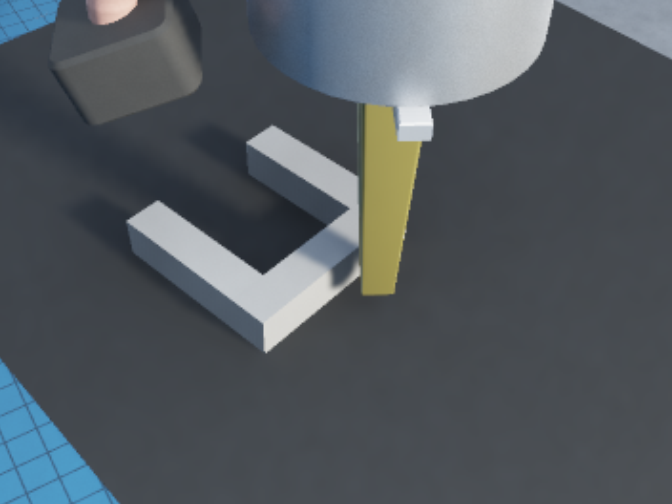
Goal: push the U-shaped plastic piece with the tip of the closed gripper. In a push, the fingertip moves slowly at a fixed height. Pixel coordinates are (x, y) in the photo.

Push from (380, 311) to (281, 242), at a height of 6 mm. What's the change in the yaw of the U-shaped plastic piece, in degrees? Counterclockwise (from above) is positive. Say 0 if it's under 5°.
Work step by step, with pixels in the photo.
In the photo, it goes mostly left.
The center of mass is at (282, 238). Projected to the push's height, it's at (282, 243).
The push's line passes through the center of mass.
Pushing left, through the center of mass, slides it with almost no turn.
Answer: 0
